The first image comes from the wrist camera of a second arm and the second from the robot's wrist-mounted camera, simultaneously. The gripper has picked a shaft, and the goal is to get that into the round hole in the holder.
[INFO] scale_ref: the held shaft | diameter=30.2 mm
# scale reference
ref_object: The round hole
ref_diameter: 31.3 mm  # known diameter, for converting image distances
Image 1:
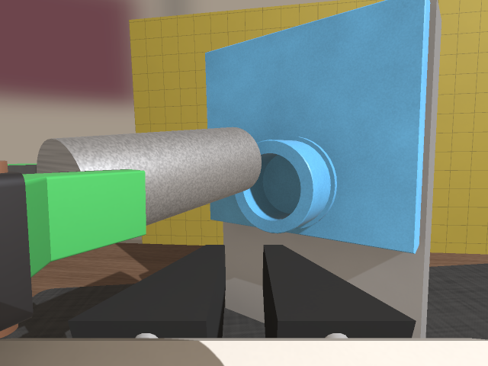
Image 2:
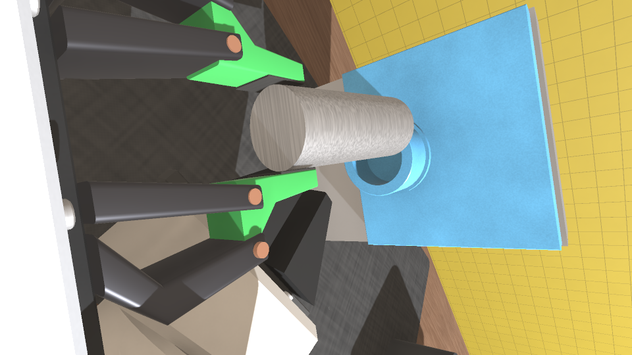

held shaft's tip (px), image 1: [234, 160]
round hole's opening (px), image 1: [269, 187]
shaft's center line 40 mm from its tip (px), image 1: [165, 174]
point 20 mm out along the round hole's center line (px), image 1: [243, 192]
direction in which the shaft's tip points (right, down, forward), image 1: [0.59, -0.19, 0.79]
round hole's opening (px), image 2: [375, 157]
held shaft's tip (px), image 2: [386, 126]
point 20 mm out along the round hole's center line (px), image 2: [357, 160]
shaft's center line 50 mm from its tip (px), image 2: [322, 128]
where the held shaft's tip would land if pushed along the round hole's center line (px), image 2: [392, 127]
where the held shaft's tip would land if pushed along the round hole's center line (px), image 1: [243, 159]
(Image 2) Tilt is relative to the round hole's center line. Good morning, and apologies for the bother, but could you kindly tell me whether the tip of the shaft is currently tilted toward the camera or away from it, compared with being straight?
Toward
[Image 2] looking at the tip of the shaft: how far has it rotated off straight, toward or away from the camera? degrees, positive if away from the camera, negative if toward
-5°
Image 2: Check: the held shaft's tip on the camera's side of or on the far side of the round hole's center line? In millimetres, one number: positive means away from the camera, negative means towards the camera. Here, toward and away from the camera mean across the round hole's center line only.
-10.8
